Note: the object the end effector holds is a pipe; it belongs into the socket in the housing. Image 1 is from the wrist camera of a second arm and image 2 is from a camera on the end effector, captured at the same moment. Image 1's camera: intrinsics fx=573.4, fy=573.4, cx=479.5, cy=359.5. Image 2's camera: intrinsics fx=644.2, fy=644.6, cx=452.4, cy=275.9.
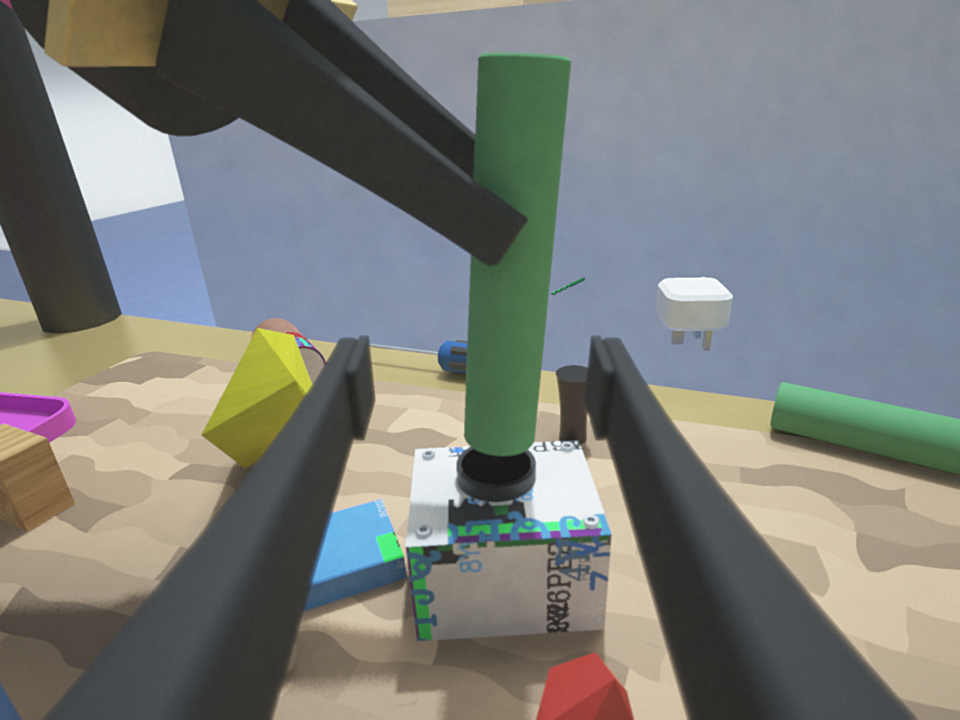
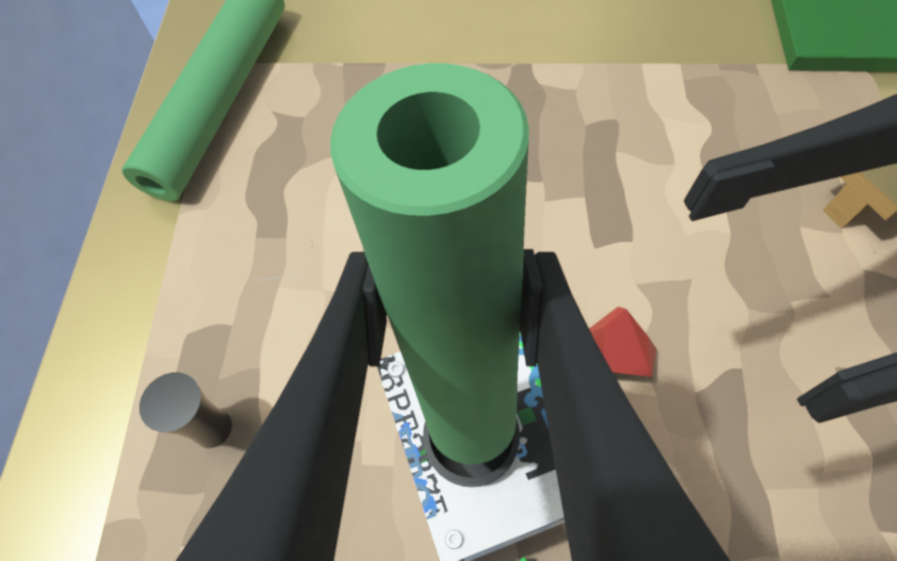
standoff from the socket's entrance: 11.7 mm

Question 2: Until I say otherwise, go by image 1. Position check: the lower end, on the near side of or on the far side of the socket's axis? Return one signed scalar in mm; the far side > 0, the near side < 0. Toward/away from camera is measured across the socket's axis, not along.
-0.5
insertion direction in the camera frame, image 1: [0.04, 0.90, 0.43]

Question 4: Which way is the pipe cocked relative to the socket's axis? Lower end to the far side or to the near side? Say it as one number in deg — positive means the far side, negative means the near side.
-2
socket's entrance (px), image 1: [496, 462]
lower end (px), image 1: [499, 435]
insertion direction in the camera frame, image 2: [0.02, 0.43, 0.90]
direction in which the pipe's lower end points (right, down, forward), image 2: [0.07, 0.50, 0.86]

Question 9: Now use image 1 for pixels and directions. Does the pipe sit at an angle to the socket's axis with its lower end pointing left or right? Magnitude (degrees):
5° left

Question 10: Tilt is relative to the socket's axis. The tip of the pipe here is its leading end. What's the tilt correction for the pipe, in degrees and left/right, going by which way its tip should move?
5° right
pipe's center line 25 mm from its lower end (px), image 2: [467, 389]
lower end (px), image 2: [471, 419]
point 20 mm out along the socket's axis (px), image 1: [494, 415]
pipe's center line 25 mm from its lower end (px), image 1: [503, 371]
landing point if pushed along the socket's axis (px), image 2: [471, 428]
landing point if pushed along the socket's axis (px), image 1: [500, 463]
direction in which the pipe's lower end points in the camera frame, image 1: [-0.04, 0.91, 0.40]
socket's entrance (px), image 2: [471, 433]

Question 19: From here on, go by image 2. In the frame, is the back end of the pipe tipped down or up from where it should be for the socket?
up

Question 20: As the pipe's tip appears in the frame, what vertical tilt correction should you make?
Tip tilted up

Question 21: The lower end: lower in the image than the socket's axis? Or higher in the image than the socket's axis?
higher

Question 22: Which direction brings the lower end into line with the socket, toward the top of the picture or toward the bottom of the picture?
down
